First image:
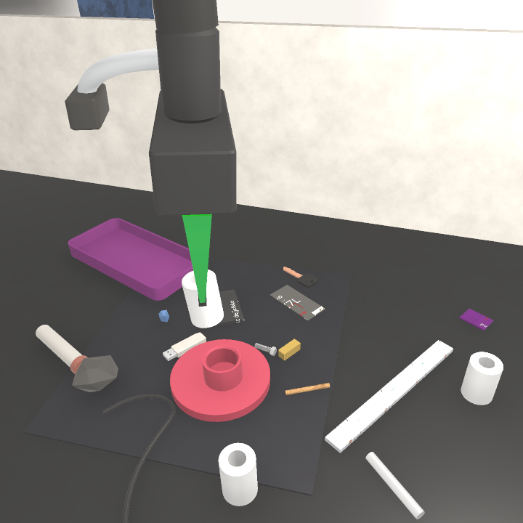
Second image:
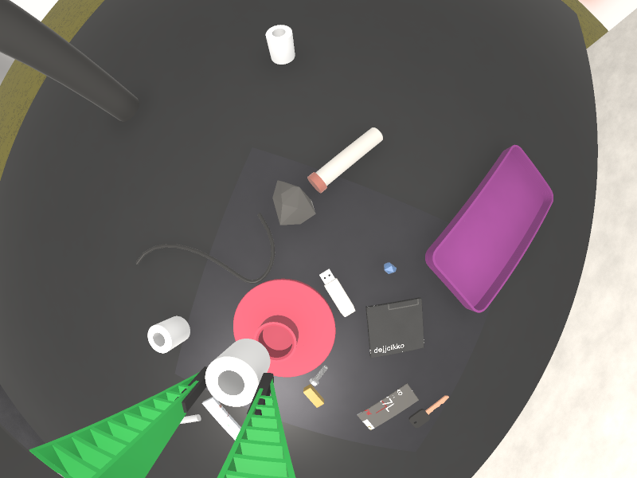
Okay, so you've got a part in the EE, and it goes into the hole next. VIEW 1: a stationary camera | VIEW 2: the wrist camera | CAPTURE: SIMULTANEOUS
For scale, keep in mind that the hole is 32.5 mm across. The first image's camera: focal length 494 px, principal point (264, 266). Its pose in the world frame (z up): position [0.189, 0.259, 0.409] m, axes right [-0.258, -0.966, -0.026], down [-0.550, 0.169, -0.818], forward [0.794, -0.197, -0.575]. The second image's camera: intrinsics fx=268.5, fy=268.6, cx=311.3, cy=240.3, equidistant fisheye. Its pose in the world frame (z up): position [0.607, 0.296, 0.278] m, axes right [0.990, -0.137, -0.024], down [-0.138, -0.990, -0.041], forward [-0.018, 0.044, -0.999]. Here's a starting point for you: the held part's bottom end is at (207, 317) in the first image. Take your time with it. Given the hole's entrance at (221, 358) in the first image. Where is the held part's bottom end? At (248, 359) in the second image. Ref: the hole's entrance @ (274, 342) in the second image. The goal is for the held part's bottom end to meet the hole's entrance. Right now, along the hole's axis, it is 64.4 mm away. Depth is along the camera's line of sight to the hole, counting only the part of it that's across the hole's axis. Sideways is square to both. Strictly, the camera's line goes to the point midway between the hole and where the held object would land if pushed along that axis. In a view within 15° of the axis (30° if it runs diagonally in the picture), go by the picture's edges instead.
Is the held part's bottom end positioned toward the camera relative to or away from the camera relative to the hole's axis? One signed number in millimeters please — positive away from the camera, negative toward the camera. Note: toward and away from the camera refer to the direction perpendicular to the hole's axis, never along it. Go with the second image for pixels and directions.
-3.7
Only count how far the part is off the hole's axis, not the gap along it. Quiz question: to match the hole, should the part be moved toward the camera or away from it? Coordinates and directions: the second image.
Away from it
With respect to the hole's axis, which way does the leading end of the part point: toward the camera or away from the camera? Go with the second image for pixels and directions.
Away
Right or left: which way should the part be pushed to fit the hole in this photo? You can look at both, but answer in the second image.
It should be pushed to the right.
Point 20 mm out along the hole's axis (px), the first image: (220, 344)
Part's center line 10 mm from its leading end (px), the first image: (205, 308)
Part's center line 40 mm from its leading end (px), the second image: (233, 379)
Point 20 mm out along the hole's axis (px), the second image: (271, 350)
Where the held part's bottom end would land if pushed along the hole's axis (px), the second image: (265, 333)
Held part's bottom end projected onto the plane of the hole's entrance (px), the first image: (213, 365)
